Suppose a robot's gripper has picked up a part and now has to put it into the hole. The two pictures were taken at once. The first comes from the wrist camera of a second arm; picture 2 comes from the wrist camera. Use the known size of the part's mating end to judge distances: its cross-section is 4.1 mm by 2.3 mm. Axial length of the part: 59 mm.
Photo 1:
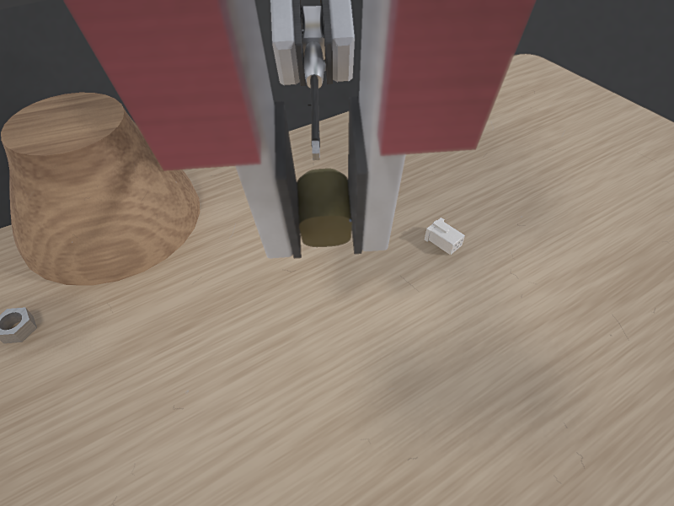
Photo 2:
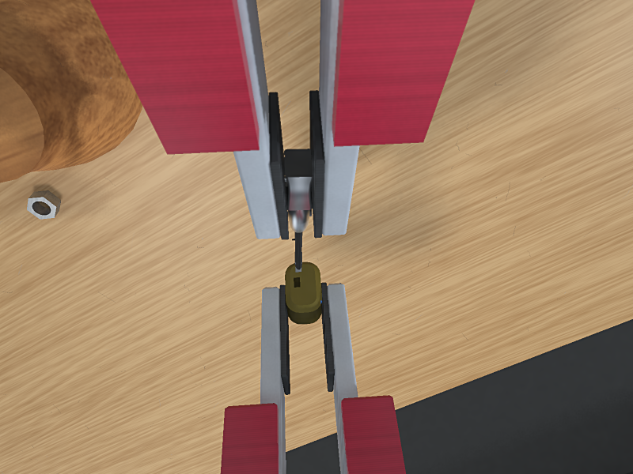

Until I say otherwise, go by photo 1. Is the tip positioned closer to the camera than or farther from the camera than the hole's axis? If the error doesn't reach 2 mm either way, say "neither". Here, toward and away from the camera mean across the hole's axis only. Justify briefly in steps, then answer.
Photo 1: tip at (316, 156), hole at (314, 186)
Photo 2: tip at (298, 267), hole at (296, 282)
Let g be the gap along the axis, d the offset away from photo 1's camera, and s the offset to the right in photo 1
s ≈ 1.1 mm
In photo 1 it looks 9.3 mm out along the axis: 0.88 g - 0.48 d = 9.3
In photo 2 it looks 5.7 mm out along the axis: 0.42 g + 0.9 d - 0.02 s = 5.7
Solving: g = 11.2 mm, d = 1.1 mm
Answer: neither

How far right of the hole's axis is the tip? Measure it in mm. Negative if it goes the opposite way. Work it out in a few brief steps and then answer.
Tip at (316, 156), hole at (314, 186)
Gap along the axis ≈ 11.2 mm
Pushed straight in, it lands at (318, 188)
Its miss has a component of 3.4 px right
Scale that way ≈ 3.25 px/mm
Offset = 3.4 / 3.25 = 1.0 mm
Answer: +1.0

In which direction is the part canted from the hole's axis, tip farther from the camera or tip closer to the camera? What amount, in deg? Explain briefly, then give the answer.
Tip at (316, 156)
50 mm back along its center line: (313, 37)
If it were straight, that would be at (307, 35)
The difference has a component of 2.3 px farther from the camera
At about 2.25 px/mm, that's 2.3 / 2.25 = 1.0 mm
Its back end leans asin(1.0 / 50) = 1° that way, so its tip points closer to the camera
Answer: closer, 1°

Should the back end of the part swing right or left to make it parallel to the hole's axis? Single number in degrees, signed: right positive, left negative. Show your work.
Tip at (316, 156)
50 mm back along its center line: (313, 37)
If it were straight, that would be at (307, 35)
The difference has a component of 5.4 px right
At about 2.8 px/mm, that's 5.4 / 2.8 = 1.9 mm
Its back end leans asin(1.9 / 50) = 2° that way, so its tip points left
Answer: -2

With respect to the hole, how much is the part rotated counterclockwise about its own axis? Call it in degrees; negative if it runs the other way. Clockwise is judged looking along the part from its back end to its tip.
0
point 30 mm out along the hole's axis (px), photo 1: (309, 106)
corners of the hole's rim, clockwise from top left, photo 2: (293, 277), (299, 277), (300, 287), (293, 287)
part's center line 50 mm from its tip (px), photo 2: (298, 185)
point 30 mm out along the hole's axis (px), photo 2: (293, 245)
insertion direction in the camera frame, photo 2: [0.00, 0.52, 0.86]
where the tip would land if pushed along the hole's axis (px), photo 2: (299, 279)
